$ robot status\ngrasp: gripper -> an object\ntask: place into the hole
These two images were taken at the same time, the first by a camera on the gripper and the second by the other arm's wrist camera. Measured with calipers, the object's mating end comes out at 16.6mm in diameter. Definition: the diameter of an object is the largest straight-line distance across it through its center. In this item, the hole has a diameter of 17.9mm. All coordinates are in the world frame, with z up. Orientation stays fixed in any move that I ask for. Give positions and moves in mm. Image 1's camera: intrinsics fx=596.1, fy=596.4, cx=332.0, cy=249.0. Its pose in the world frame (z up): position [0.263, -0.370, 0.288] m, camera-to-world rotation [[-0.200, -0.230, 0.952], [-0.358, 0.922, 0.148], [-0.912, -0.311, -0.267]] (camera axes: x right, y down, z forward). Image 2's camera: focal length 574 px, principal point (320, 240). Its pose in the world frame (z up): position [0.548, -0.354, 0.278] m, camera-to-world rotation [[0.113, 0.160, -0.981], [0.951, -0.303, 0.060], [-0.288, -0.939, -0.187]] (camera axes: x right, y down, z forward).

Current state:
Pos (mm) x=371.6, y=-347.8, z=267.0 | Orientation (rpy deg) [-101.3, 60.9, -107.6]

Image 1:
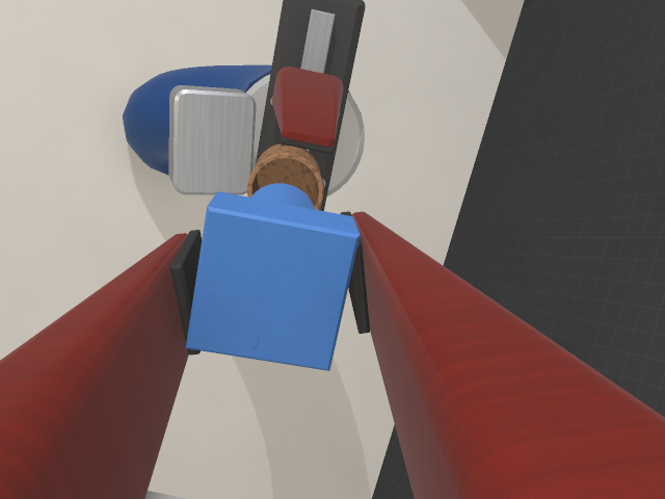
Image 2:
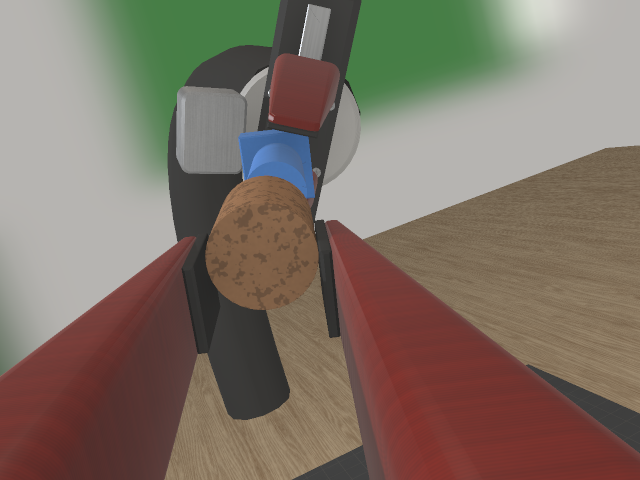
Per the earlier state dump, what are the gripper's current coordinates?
x=371.6, y=-347.8, z=267.0
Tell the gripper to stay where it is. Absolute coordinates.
x=371.6, y=-347.8, z=267.0
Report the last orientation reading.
[-101.3, 60.9, -107.6]
